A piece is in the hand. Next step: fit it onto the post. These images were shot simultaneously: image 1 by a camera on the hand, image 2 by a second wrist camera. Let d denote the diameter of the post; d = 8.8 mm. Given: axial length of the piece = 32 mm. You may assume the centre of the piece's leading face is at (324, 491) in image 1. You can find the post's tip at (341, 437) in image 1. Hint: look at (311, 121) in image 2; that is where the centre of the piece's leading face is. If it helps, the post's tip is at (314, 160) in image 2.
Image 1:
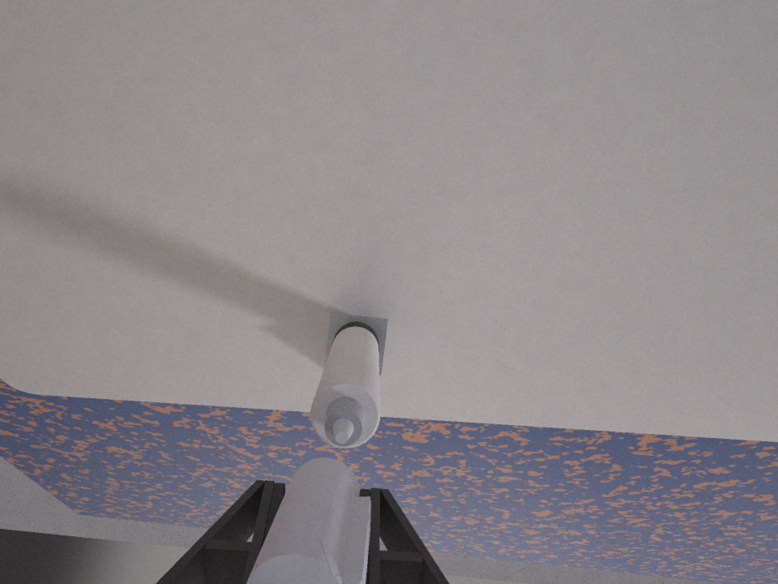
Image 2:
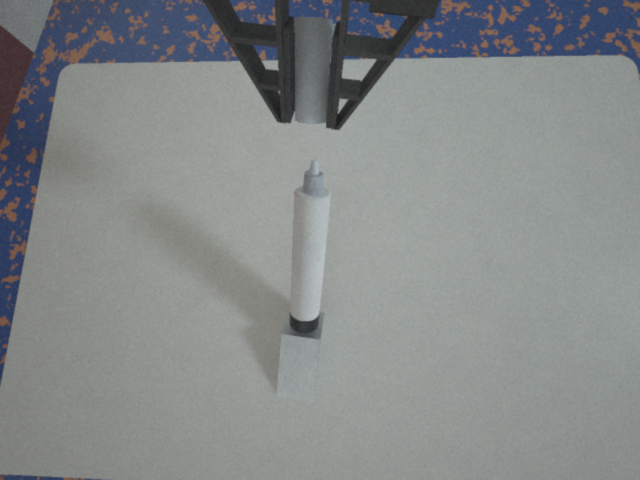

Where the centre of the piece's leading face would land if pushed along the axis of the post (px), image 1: (331, 455)
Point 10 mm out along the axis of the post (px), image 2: (316, 135)
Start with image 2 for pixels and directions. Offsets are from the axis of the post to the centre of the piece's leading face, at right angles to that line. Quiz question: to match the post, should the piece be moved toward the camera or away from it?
Away from it
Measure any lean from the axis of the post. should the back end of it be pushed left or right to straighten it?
right
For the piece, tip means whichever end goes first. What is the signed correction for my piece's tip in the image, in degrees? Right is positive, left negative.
-2°
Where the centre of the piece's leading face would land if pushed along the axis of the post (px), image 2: (309, 162)
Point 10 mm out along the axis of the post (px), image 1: (338, 457)
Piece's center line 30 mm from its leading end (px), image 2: (313, 25)
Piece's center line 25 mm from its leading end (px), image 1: (302, 571)
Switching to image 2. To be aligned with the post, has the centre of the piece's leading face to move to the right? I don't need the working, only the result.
Yes
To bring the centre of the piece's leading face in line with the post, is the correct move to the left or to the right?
Right
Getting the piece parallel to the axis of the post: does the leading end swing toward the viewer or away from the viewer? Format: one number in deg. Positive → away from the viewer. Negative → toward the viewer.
2
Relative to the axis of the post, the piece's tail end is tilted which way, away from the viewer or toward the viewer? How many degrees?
Away, 2°
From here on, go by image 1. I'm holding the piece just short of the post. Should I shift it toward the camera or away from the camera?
I should shift it toward the camera.
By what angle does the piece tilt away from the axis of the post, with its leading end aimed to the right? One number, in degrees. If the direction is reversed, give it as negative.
2
